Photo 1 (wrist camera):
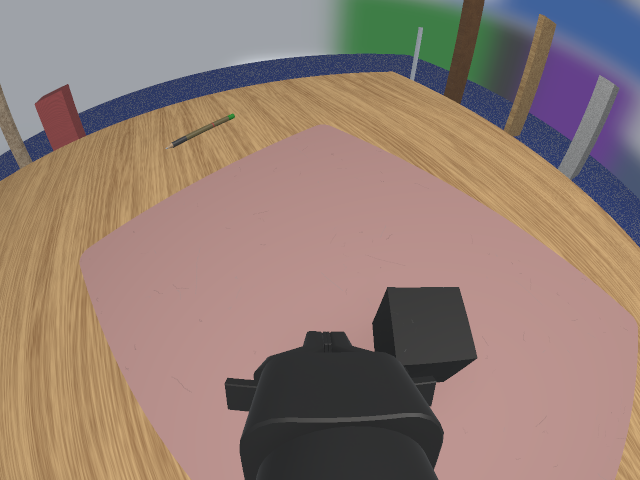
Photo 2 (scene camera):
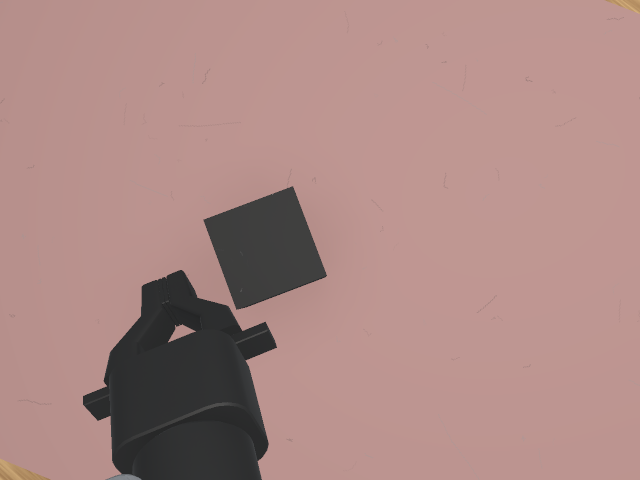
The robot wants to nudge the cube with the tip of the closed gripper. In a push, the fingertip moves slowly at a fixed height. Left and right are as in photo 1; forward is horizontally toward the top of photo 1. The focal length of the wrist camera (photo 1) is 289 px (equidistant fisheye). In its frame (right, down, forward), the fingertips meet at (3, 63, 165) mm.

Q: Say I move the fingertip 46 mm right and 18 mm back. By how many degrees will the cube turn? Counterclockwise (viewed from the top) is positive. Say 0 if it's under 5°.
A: 53

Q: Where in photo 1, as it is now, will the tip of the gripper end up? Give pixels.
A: (402, 371)

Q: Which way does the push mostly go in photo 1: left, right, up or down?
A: right

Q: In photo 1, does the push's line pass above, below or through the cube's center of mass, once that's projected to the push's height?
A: Below it
